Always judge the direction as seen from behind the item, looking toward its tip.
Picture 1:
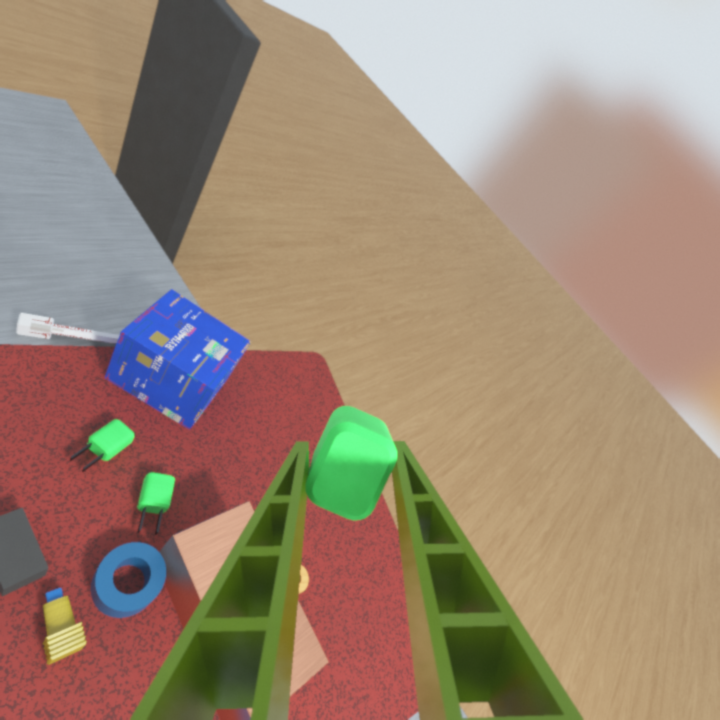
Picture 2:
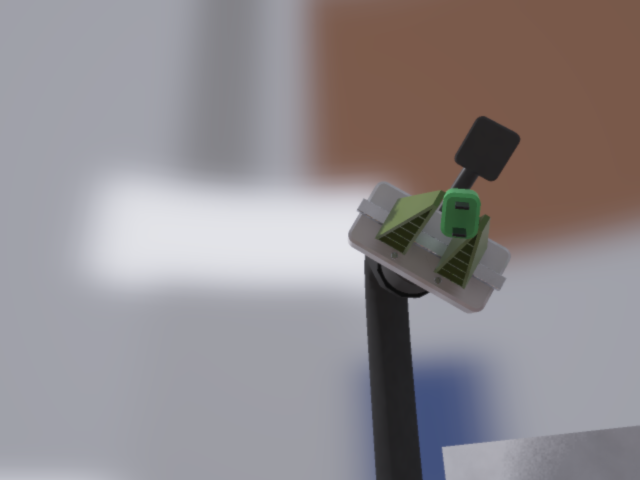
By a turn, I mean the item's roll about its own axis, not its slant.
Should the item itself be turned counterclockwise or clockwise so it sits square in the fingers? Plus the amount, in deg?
25° counterclockwise
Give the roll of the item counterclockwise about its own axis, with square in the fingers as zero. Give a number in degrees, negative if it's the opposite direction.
-25
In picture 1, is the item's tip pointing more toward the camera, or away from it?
away
